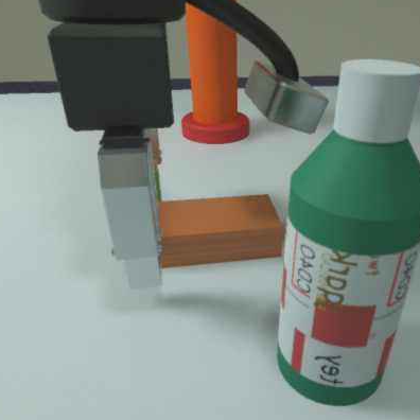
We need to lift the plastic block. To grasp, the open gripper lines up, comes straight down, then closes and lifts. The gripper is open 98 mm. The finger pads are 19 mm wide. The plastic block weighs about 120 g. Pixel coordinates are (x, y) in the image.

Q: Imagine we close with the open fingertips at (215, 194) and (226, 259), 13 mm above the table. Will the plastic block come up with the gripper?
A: Yes.
